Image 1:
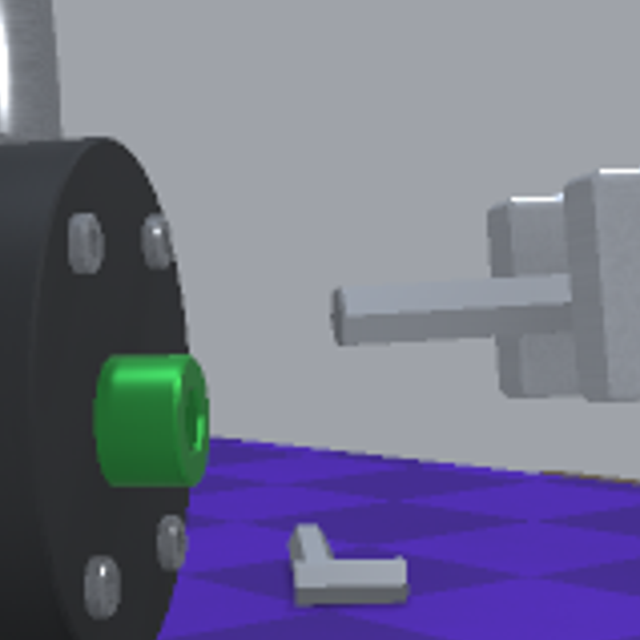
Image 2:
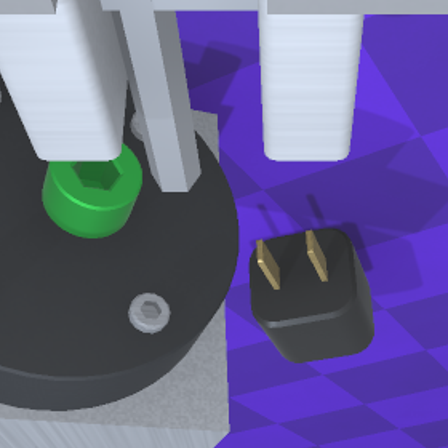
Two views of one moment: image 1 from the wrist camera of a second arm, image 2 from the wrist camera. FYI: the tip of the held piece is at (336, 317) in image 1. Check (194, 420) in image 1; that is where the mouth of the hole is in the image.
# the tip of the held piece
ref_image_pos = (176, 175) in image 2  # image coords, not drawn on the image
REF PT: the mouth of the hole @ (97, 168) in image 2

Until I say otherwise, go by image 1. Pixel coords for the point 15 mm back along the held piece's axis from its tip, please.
(476, 308)
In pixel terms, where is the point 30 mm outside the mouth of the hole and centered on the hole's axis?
(462, 416)
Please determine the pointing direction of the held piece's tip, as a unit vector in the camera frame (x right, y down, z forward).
[-1.00, 0.06, -0.01]
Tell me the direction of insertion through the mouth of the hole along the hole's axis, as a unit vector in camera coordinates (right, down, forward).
[-0.94, 0.04, 0.35]
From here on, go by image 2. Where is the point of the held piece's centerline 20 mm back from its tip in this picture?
(158, 85)
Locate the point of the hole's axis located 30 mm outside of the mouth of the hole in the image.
(138, 46)
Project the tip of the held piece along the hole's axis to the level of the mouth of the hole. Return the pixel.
(147, 237)
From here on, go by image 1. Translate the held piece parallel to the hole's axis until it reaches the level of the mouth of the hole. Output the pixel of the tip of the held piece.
(170, 323)
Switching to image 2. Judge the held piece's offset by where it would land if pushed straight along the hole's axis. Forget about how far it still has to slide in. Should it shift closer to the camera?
No
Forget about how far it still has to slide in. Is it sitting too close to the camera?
Yes
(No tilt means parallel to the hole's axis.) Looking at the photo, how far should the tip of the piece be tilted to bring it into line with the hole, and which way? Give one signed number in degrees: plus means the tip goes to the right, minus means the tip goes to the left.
-20°
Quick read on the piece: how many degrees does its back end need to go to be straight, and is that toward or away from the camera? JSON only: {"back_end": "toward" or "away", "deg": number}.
{"back_end": "away", "deg": 7}
